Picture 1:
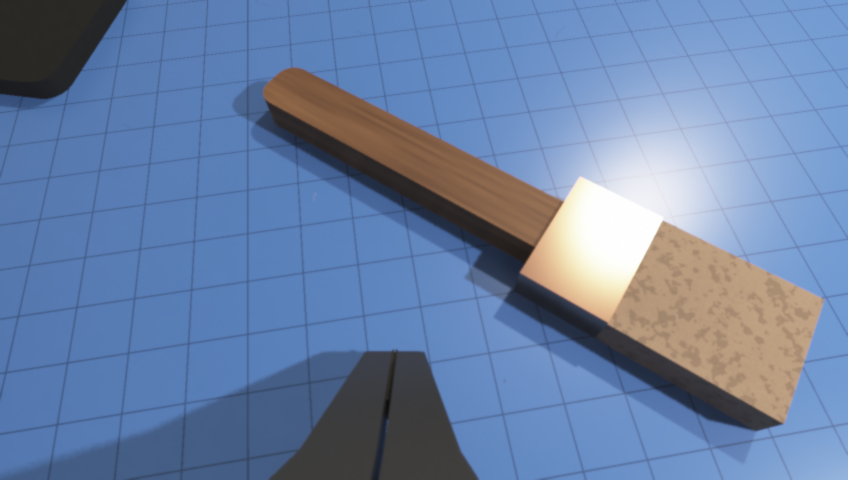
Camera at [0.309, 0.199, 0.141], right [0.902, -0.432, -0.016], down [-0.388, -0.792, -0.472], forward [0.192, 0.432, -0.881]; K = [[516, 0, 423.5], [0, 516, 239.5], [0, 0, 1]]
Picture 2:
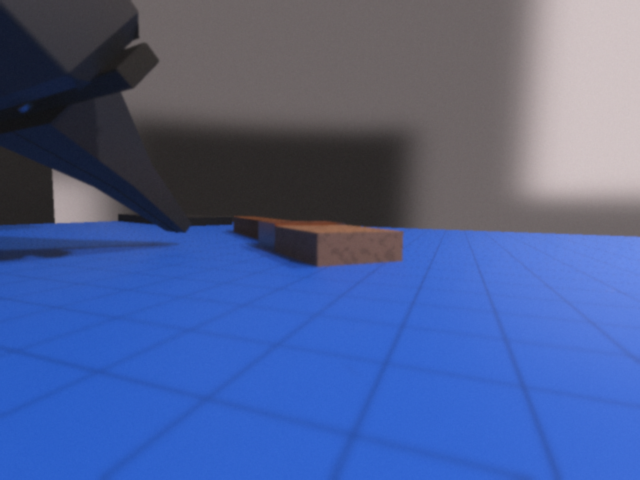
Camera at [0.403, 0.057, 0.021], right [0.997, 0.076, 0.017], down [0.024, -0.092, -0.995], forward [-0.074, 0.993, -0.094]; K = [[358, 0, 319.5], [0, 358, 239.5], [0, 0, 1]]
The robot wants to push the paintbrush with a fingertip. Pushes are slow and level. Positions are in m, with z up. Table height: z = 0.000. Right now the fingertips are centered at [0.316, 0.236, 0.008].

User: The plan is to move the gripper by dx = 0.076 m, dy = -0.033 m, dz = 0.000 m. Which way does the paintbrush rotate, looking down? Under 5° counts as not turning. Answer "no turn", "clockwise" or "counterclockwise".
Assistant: counterclockwise
